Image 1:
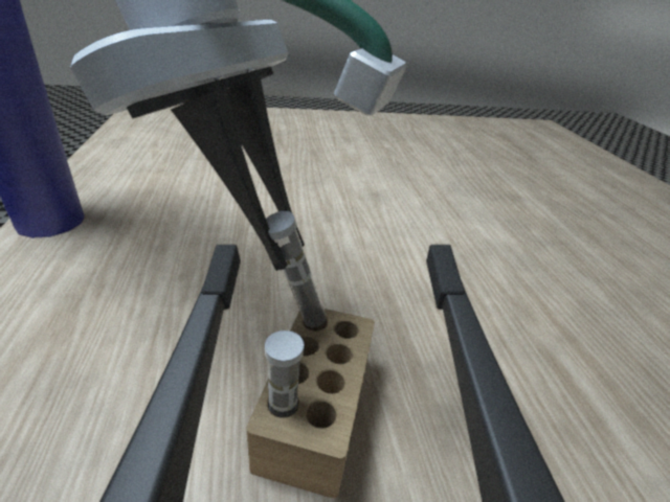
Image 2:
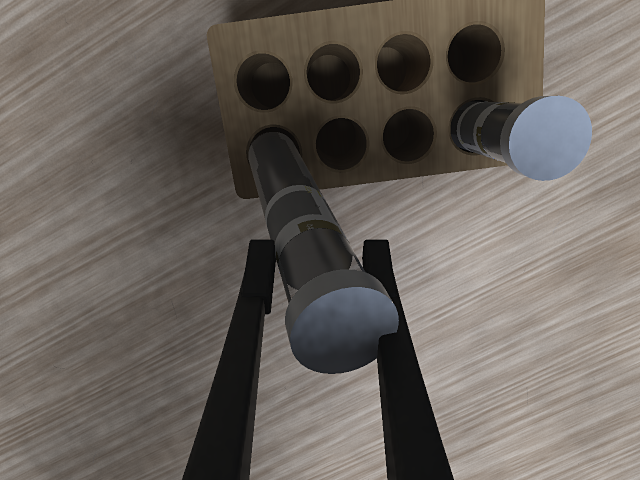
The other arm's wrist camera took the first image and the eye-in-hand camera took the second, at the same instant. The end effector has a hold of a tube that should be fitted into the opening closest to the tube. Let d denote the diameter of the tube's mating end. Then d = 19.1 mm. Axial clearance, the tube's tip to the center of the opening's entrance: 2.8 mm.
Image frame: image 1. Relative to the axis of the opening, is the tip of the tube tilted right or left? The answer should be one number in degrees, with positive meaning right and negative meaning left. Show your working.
Tip at [315, 318]
50 mm back along its center line: [299, 278]
If it were straight, that would be at [319, 272]
The difference has a component of 18.6 px left
At about 1.3 px/mm, that's 18.6 / 1.3 = 14.3 mm
Its rear end leans asin(14.3 / 50) = 17° that way, so its tip points right
Answer: +17
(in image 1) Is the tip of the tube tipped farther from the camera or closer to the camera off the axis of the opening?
Farther
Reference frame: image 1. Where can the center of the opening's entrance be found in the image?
[315, 321]
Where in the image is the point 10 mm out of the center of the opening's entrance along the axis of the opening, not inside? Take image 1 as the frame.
[315, 312]
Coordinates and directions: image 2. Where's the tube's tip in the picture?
[272, 154]
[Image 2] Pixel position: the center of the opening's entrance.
[274, 153]
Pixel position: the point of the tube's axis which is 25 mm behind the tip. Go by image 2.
[282, 179]
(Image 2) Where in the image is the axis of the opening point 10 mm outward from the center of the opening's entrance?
[272, 156]
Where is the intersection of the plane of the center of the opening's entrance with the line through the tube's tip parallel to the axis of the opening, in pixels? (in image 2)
[272, 153]
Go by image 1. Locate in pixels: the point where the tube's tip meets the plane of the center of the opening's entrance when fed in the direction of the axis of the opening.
[315, 321]
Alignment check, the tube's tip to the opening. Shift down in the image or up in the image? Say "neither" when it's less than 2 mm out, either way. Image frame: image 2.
neither
